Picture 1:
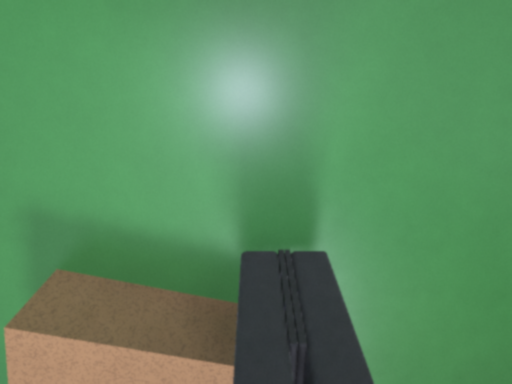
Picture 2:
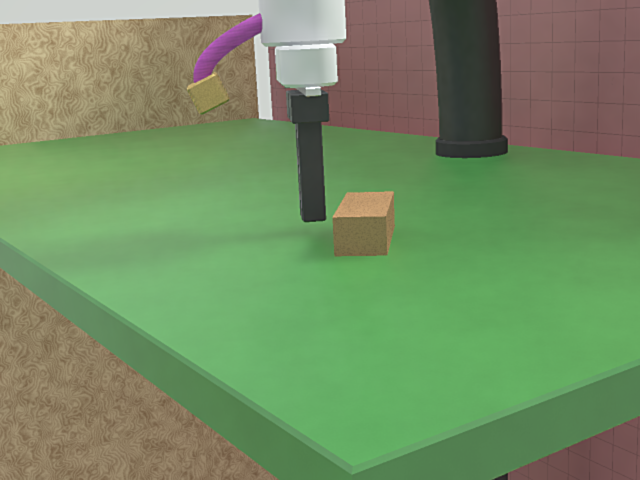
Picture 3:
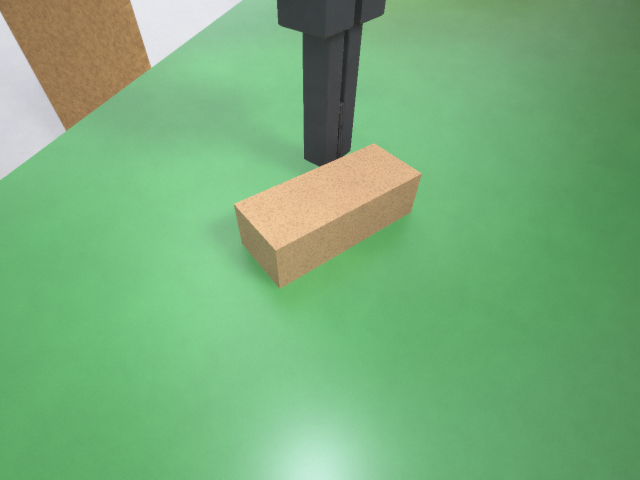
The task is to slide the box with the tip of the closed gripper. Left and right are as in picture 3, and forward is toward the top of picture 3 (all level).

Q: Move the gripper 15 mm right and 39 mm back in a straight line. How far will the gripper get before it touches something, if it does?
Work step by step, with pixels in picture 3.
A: Path of the gripper's tip: [327, 156] to [353, 192]
Height above the table: 11 mm to 11 mm
After 16 mm, a finger hits the box at [341, 125].
Answer: About 16 mm
